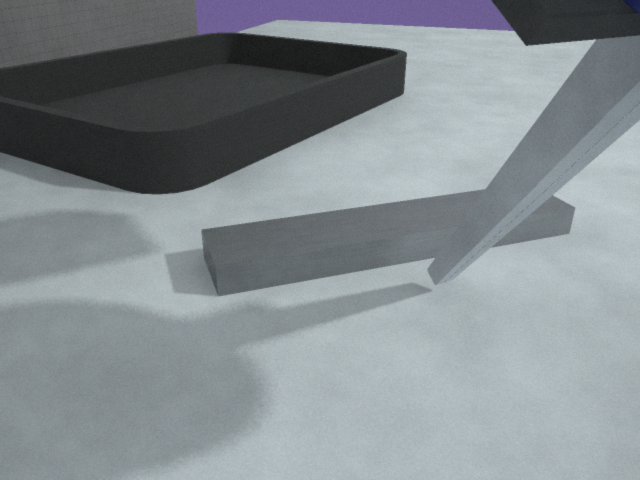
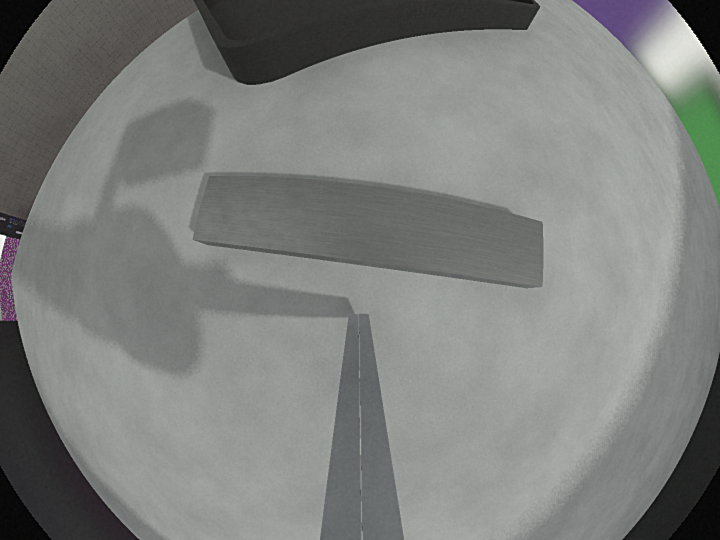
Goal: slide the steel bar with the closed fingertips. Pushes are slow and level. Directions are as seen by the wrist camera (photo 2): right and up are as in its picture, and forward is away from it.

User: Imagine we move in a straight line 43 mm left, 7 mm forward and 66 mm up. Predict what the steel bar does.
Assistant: It slides, and turns clockwise by about 25° (seen from above).

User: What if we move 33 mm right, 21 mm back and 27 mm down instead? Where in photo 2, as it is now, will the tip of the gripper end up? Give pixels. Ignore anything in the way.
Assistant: (450, 398)
